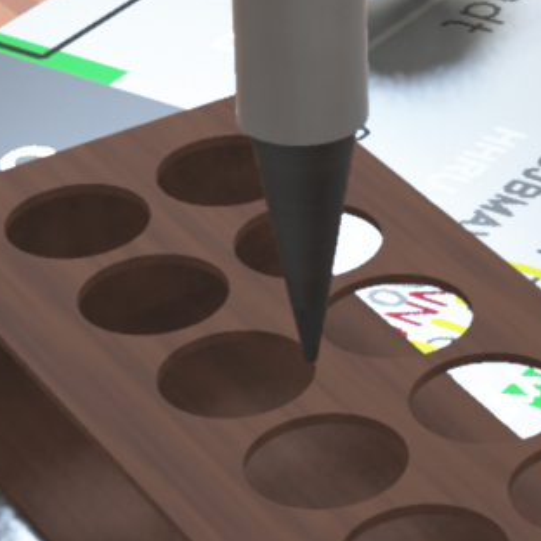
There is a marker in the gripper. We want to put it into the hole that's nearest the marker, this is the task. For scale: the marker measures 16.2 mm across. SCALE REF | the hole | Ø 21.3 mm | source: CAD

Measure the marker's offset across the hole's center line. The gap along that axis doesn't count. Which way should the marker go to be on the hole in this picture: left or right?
right
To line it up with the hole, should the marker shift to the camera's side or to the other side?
the camera's side
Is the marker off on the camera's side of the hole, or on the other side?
the other side
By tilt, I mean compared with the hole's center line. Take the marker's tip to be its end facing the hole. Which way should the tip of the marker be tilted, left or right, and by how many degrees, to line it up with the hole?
Right, 2.6 degrees
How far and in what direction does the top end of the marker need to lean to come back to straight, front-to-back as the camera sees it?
2.5° toward the camera
